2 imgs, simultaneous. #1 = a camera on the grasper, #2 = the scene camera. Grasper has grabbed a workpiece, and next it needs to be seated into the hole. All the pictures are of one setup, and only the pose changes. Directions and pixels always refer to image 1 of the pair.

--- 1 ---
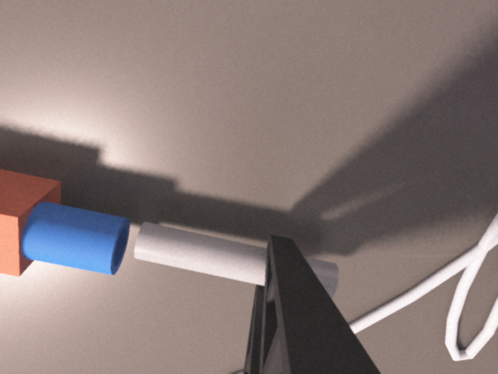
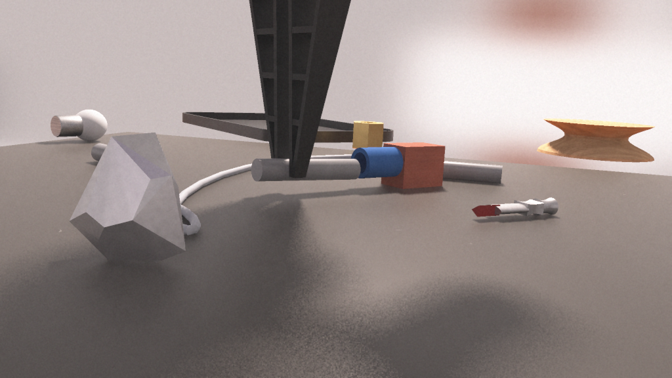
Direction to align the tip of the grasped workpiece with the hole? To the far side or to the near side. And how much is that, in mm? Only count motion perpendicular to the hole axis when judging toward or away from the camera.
1.6 mm to the near side
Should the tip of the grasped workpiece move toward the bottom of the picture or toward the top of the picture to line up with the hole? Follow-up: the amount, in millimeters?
3.0 mm down
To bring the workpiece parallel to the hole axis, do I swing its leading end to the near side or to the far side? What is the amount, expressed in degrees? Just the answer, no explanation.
1.6 degrees to the near side
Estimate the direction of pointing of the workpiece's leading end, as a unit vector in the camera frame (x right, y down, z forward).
[-0.97, -0.22, -0.05]
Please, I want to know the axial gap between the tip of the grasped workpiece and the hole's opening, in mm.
4.9

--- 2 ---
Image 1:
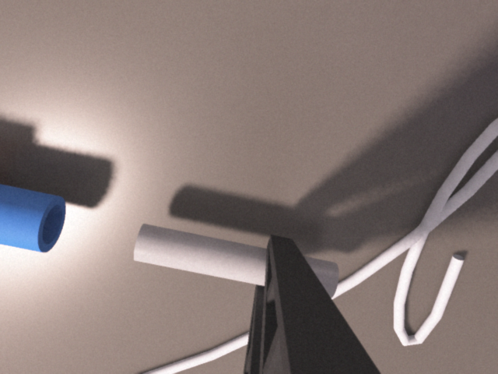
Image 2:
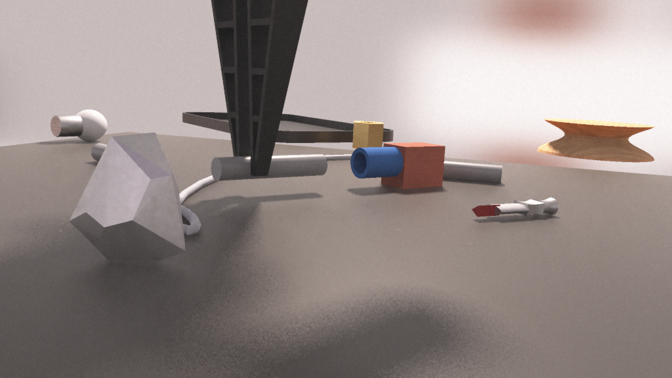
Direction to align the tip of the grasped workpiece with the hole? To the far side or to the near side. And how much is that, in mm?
0.0 mm
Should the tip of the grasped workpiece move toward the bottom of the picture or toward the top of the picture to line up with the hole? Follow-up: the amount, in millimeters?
0.0 mm
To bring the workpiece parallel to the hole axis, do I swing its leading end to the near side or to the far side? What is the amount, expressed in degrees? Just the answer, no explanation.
0.0 degrees
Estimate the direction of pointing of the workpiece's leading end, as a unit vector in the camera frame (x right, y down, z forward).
[-0.98, -0.21, -0.07]
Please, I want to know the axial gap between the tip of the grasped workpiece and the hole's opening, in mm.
25.9

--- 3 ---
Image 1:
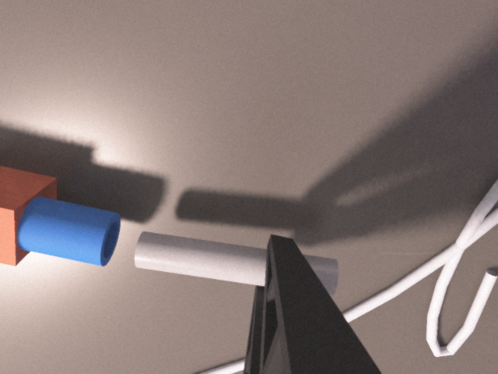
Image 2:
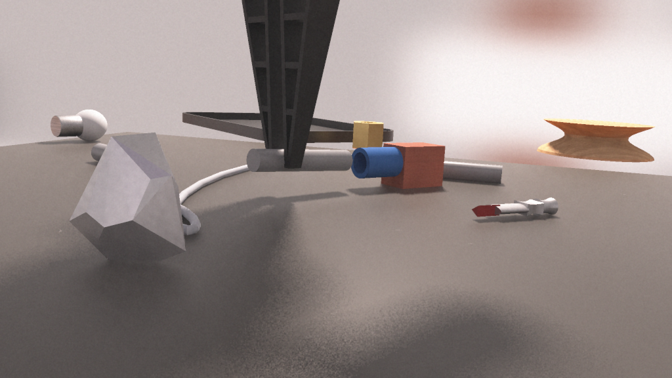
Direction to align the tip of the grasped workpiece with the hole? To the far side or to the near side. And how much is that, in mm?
1.5 mm to the far side
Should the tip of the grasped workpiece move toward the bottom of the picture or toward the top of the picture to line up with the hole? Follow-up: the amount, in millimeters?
1.0 mm up
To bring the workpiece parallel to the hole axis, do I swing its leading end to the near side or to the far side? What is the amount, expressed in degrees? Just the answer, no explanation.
5.7 degrees to the near side
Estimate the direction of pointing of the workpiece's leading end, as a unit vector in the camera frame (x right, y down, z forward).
[-0.99, -0.14, 0.03]
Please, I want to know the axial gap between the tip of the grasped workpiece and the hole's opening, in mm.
10.1

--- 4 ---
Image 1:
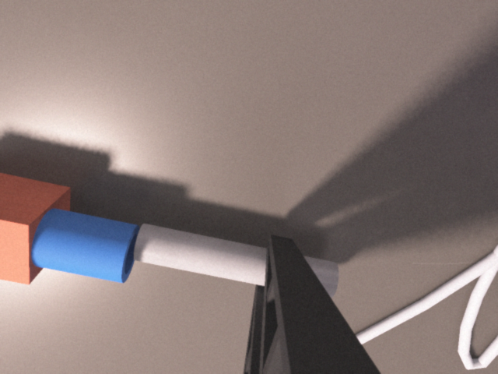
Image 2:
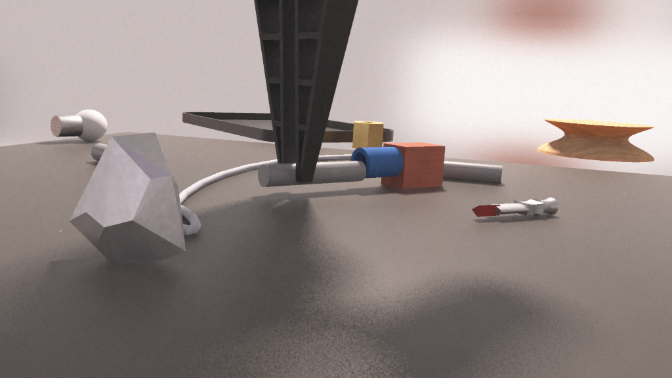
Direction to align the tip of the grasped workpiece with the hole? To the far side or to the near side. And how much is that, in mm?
2.2 mm to the near side
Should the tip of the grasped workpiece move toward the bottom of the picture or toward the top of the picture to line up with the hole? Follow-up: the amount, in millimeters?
3.9 mm down
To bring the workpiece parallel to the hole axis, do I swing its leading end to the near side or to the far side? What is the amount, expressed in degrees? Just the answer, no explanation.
0.0 degrees
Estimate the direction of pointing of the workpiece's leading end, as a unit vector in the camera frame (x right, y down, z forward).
[-0.98, -0.21, -0.07]
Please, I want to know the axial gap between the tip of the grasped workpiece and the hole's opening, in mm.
1.1

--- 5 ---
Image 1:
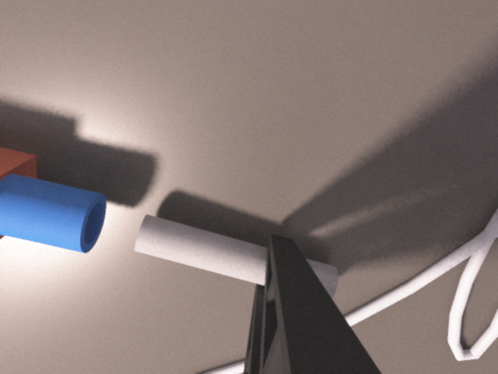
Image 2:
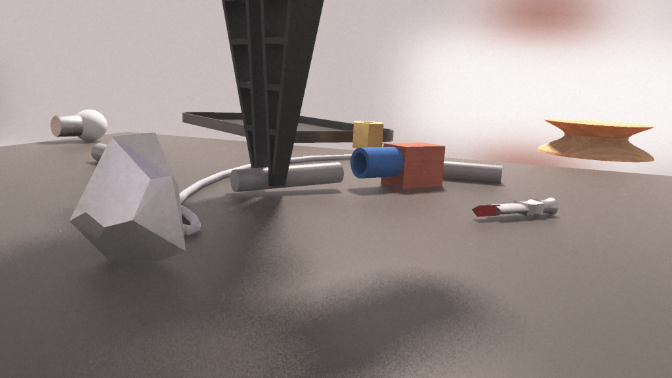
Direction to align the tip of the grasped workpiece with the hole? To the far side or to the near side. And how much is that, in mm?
6.0 mm to the near side
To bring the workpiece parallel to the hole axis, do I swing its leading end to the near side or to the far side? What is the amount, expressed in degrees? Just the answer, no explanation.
4.7 degrees to the far side
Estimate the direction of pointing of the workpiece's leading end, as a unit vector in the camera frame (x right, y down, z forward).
[-0.95, -0.28, -0.11]
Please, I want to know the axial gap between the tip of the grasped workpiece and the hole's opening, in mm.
12.1

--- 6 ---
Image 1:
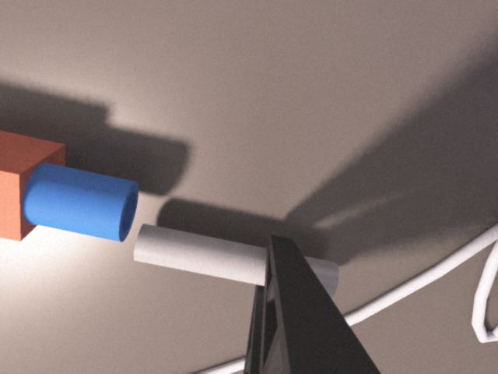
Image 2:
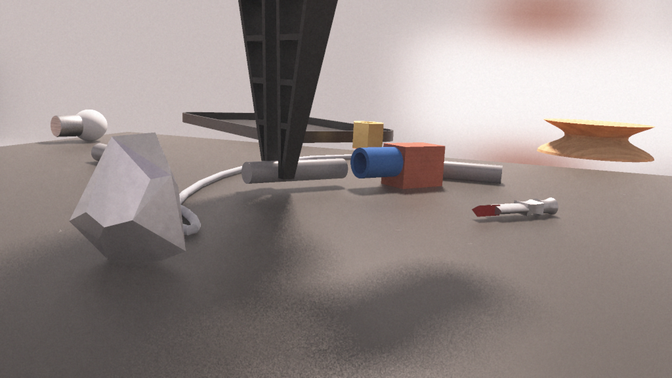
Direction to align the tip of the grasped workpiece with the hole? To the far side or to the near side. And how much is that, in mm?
10.6 mm to the near side
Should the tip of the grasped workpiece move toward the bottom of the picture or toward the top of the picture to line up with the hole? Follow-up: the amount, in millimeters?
7.8 mm up
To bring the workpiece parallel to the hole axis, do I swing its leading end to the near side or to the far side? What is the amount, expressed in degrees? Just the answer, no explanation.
0.0 degrees
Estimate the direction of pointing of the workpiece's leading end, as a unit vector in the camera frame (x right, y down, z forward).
[-0.98, -0.21, -0.07]
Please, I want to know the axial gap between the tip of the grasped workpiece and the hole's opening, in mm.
2.8
